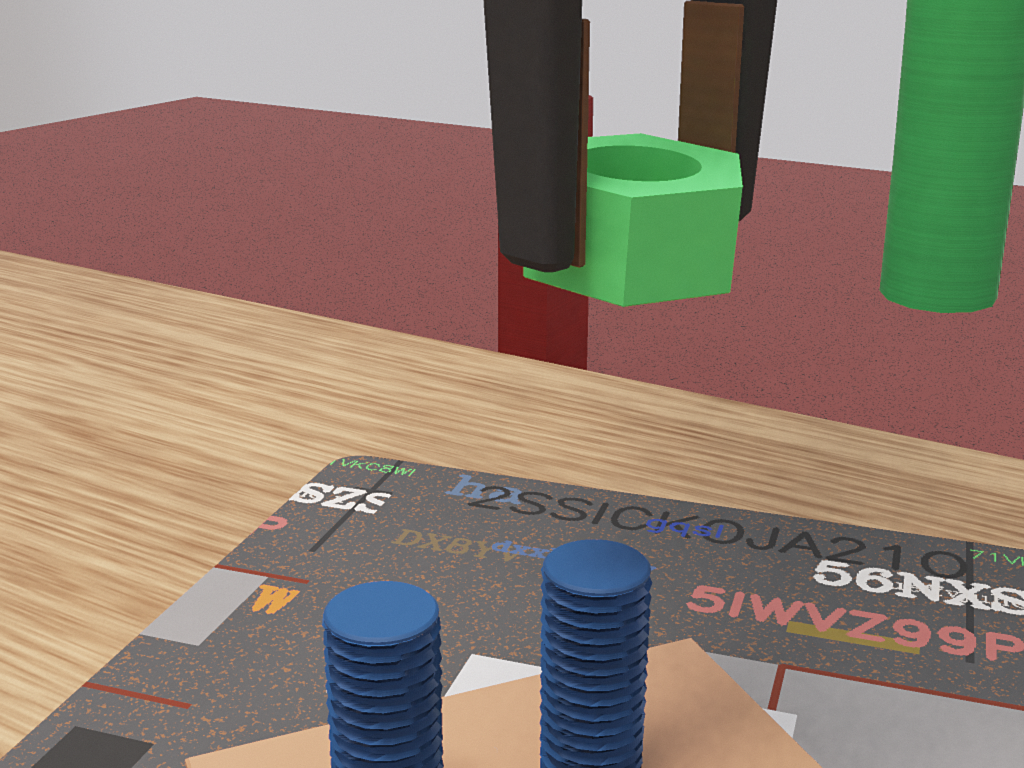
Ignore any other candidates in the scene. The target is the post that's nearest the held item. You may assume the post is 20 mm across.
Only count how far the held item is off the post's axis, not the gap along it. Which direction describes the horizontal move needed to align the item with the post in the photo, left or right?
Left
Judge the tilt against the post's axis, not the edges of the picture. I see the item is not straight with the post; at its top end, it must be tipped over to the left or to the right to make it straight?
It must be tipped to the left.
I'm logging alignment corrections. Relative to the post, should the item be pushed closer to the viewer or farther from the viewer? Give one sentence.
It should be pushed farther from the viewer.
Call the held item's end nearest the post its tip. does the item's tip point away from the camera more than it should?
yes
